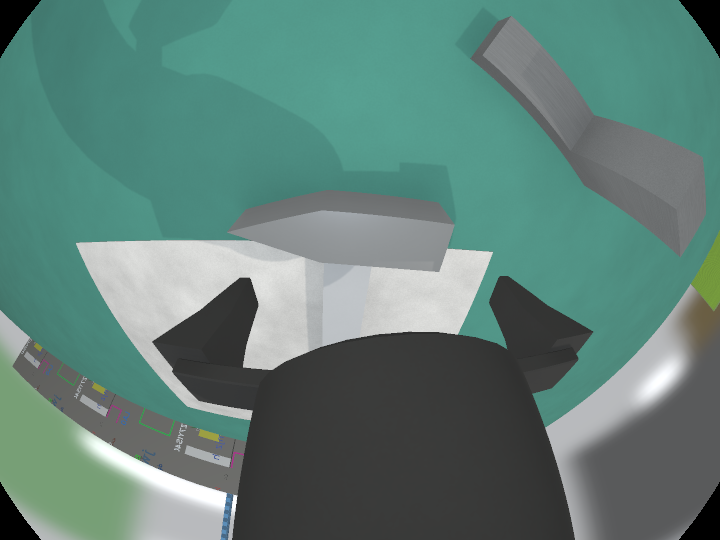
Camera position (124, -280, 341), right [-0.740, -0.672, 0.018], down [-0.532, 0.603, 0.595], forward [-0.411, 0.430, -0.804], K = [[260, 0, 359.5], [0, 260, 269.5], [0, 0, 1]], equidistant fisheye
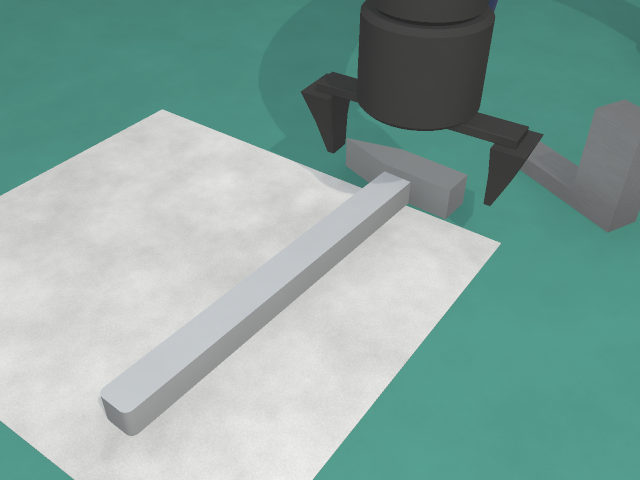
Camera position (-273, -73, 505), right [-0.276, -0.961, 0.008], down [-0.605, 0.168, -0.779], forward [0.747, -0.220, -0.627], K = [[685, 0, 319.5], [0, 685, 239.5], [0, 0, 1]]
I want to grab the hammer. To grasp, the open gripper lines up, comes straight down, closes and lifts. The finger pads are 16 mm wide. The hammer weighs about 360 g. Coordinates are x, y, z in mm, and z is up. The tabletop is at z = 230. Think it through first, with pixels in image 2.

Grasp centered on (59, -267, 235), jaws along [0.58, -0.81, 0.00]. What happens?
Open fingertips: (416, 245) and (495, 171)
Their height above the table: 5 mm
Way in: clear.
The fingers overlap it by 19 mm from their tips.
Width at the pads: 23 mm
Once gripped, the pads press on it head-on.
Weight: about 360 g
Center of mass: (393, 190), 41 mm horizontally from the middle of where it's gripped
The pads can hold that.
Answer: It's held firmly, and lifts cleanly.
